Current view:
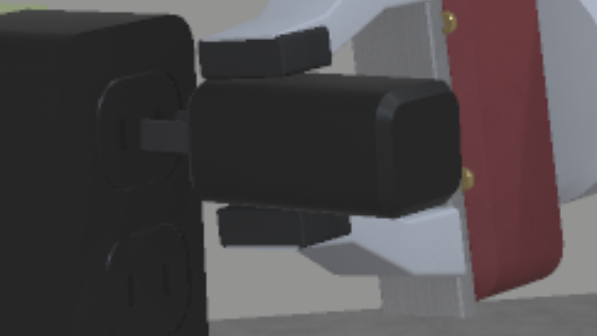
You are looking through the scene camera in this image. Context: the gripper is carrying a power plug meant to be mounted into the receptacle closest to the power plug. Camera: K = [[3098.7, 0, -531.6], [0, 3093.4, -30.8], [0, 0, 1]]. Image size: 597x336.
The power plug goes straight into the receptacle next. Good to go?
Yes. It's lined up and straight, so guide it straight in.
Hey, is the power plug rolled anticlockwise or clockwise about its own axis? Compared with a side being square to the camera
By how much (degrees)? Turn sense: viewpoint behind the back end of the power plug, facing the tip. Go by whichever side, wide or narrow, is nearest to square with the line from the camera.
11° anticlockwise
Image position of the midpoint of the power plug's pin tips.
x=159, y=130
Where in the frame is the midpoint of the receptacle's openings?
x=140, y=129
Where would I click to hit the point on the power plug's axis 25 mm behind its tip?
x=261, y=137
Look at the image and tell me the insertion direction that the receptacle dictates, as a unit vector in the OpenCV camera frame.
[-0.67, -0.02, 0.74]
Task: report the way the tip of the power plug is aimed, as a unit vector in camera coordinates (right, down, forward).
[-0.67, -0.02, 0.74]
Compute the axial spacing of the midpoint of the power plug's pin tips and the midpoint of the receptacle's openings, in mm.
4.9
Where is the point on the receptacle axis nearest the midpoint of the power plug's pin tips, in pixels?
x=159, y=131
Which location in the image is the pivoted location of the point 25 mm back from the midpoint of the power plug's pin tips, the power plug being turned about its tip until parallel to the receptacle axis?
x=261, y=137
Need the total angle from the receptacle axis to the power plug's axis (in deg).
0
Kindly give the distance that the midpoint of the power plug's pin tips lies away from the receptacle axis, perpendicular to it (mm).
0.2
